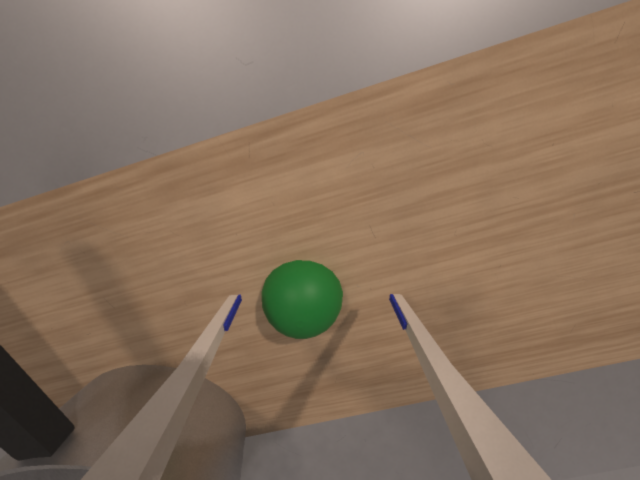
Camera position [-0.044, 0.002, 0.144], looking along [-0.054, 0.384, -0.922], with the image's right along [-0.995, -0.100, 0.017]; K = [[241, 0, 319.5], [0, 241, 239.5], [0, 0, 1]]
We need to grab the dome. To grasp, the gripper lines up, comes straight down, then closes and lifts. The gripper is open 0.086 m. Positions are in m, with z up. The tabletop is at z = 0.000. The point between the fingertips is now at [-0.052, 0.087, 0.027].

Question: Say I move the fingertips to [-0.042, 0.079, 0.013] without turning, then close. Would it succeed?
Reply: No.

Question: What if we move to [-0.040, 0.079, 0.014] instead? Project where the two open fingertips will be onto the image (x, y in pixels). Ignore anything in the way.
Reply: [227, 272] and [367, 271]

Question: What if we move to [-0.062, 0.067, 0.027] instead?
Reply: [259, 269] and [414, 268]

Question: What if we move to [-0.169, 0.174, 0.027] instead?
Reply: [403, 405] and [517, 404]
